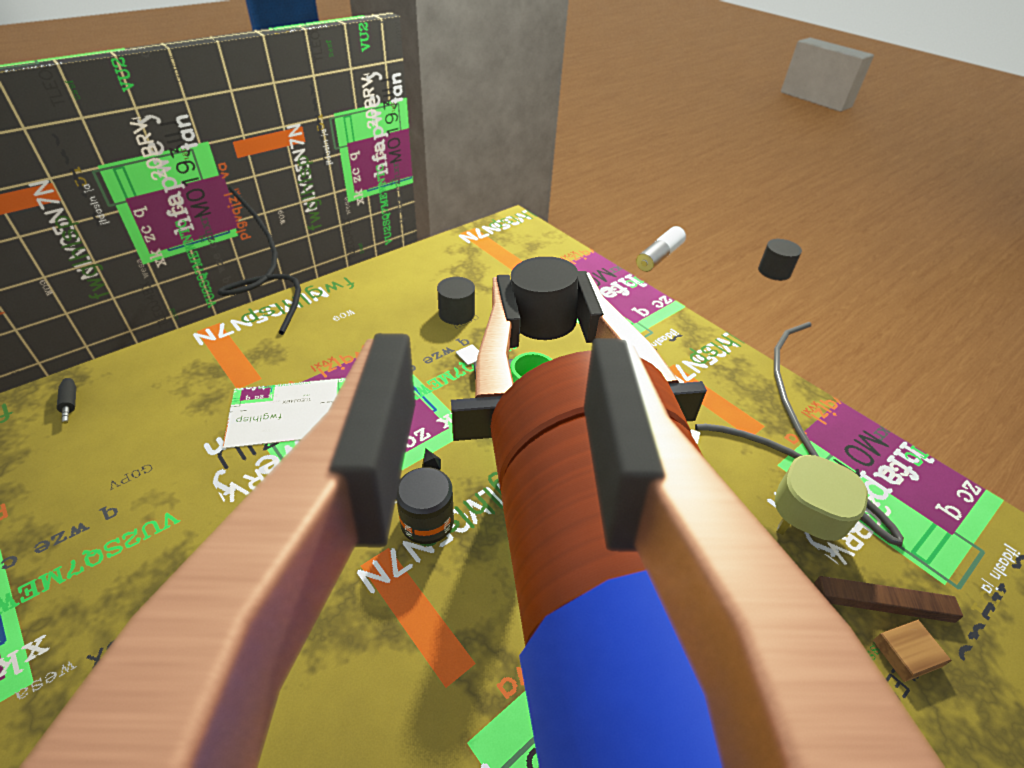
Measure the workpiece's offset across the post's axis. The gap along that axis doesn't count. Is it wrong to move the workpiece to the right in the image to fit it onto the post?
Yes
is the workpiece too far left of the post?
no
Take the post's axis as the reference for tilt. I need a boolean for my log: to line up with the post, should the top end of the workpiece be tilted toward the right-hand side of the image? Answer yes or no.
yes
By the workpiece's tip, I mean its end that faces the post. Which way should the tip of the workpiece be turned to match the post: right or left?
Left
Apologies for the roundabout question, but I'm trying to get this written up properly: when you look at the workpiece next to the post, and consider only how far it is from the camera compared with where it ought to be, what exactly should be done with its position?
Move it closer to the camera
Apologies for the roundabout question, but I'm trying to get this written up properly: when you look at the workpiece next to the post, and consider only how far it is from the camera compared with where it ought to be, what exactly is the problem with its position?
It's too far from the camera
